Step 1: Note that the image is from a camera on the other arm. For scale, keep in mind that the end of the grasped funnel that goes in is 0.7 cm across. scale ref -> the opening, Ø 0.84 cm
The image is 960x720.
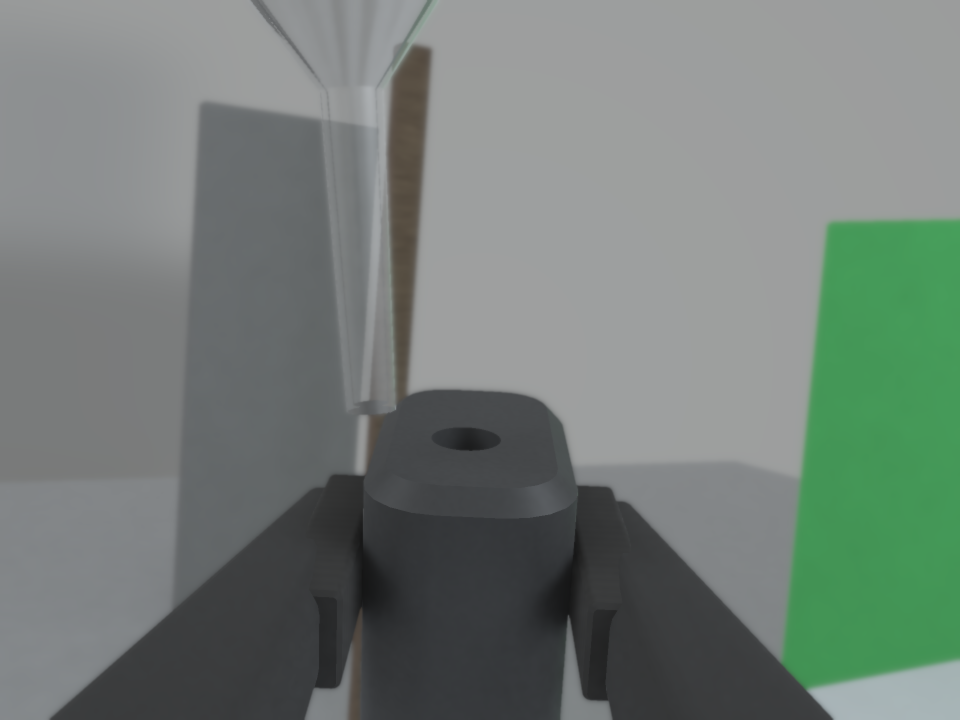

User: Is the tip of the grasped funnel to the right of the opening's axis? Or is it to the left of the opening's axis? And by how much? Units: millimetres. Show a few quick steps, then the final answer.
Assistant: Tip at (371, 410), opening at (466, 438)
Gap along the axis ≈ 5.2 mm
Pushed straight in, it lands at (370, 453)
Its miss has a component of 95.1 px to the left
Scale that way ≈ 8.51 px/mm
Offset = 95.1 / 8.51 = 11.2 mm
Final answer: Left, 11.2 mm
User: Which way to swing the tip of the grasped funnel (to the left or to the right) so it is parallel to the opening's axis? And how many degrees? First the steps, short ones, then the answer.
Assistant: Tip at (371, 410)
30 mm back along its center line: (354, 140)
If it were straight, that would be at (376, 139)
The difference has a component of 23.7 px to the left
At about 9.38 px/mm, that's 23.7 / 9.38 = 2.5 mm
Its tail end leans asin(2.5 / 30) = 5° that way, so its tip points to the right
Final answer: Left, 5 degrees
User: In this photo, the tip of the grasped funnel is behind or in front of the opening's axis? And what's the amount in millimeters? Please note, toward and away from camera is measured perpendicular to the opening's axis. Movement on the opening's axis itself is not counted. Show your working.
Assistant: Tip at (371, 410), opening at (466, 438)
Gap along the axis ≈ 5.2 mm
Pushed straight in, it lands at (370, 453)
Its miss has a component of 17.2 px toward the viewer
Scale that way ≈ 2.91 px/mm
Offset = 17.2 / 2.91 = 5.9 mm
Final answer: In front, 5.9 mm
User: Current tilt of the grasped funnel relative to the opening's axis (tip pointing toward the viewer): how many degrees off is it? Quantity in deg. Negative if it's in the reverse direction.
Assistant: 7
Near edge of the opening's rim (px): (467, 450)
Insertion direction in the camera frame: [-0.05, 0.97, 0.26]
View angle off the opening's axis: 71 degrees
